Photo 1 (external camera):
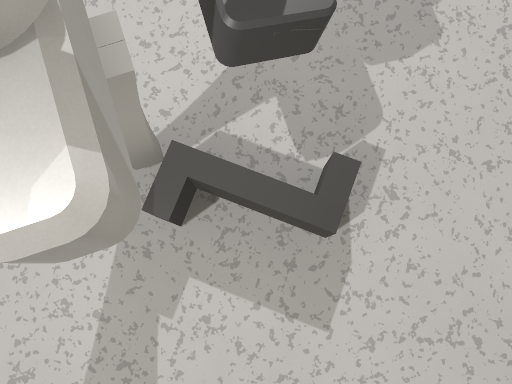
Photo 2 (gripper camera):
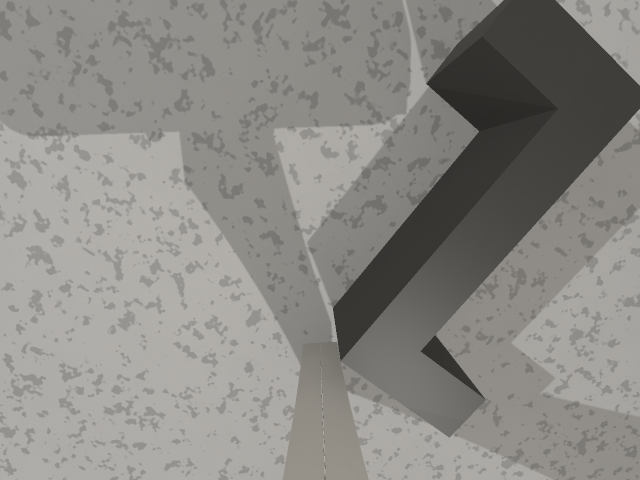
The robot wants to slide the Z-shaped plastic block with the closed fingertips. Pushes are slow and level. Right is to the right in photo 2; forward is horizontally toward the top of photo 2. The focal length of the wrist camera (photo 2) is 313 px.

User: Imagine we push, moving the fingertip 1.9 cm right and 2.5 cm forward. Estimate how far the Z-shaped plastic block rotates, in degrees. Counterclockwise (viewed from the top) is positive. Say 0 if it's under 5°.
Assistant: 0
